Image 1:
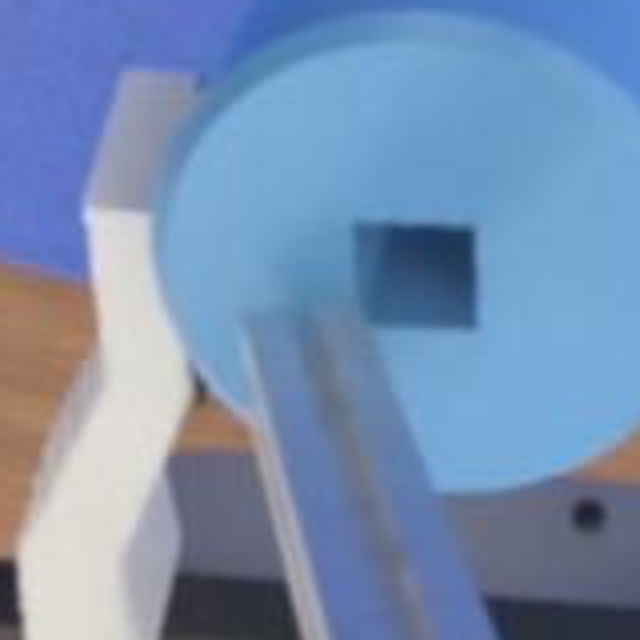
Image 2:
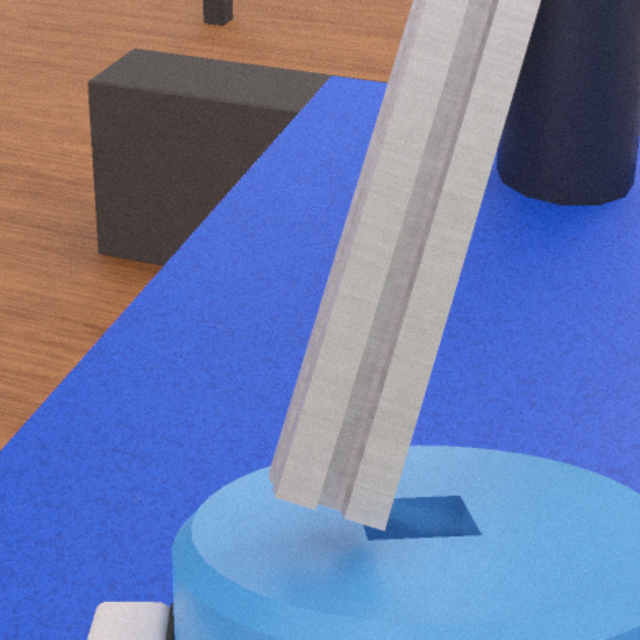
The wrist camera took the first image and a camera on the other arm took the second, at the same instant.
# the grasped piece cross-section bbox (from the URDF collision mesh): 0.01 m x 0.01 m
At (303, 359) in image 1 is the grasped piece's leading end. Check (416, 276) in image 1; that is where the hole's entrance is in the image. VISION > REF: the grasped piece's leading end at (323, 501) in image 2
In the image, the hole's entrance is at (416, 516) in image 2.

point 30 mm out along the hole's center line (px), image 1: (355, 488)
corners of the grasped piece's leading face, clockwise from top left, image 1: (240, 314), (357, 299), (364, 402), (249, 419)
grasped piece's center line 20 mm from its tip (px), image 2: (387, 290)
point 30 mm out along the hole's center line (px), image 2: (409, 209)
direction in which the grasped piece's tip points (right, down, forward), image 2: [-0.30, 0.95, -0.10]
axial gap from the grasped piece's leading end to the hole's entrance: 4.2 mm
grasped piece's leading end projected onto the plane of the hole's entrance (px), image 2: (324, 546)
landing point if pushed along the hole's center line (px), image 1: (312, 333)
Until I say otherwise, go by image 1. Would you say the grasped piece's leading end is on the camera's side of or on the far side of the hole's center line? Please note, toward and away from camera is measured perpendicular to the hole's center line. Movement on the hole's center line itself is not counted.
far side
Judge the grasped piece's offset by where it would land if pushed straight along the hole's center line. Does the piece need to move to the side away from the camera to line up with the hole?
No
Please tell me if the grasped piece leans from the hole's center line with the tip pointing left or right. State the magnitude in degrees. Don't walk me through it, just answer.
16° left
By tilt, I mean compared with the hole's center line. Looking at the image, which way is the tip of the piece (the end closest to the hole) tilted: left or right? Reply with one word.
left
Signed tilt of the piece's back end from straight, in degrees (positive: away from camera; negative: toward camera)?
-14°
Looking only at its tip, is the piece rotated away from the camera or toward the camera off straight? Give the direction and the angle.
Away from the camera, 14°
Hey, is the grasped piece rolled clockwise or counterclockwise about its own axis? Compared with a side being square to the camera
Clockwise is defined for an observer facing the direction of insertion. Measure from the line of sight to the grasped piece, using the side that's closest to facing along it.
clockwise
